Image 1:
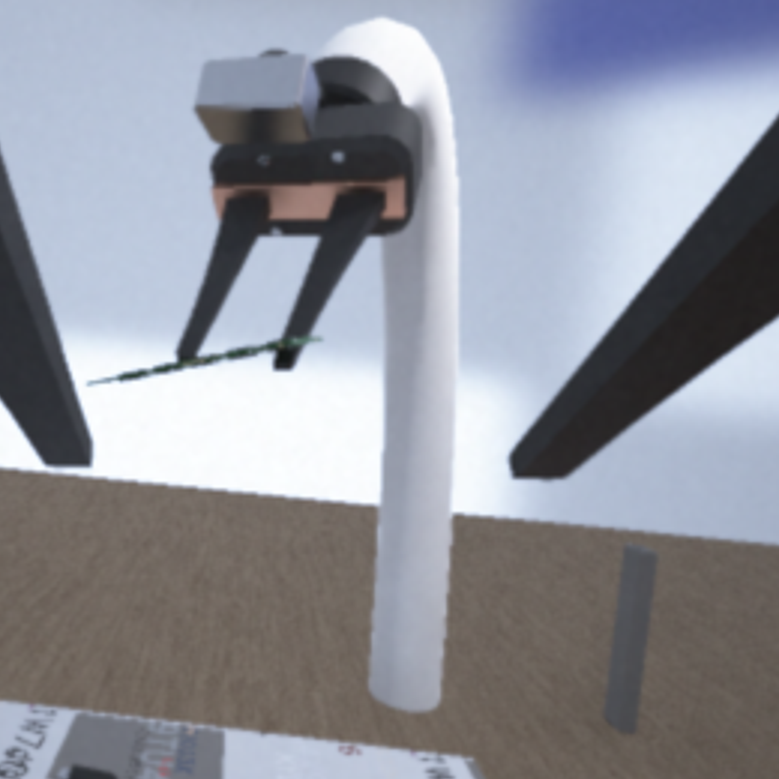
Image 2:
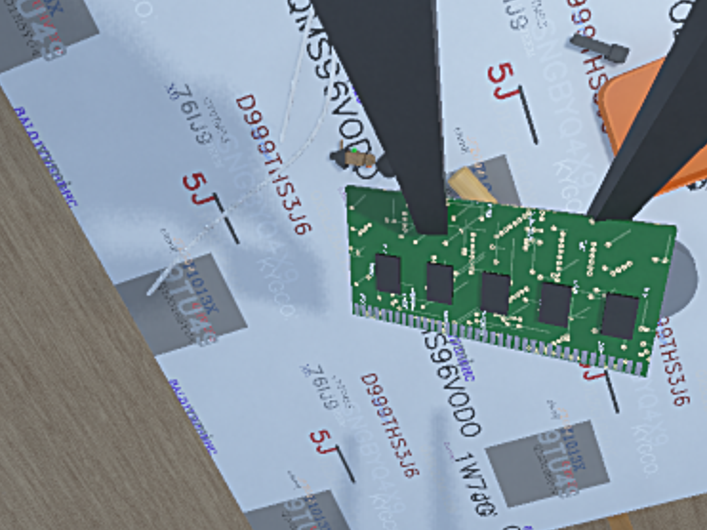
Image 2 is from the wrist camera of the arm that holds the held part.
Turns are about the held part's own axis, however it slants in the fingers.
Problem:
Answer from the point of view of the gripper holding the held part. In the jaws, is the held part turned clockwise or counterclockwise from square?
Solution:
Clockwise
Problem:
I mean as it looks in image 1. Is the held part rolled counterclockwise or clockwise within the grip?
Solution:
Counterclockwise
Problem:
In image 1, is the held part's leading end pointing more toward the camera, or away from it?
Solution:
Toward
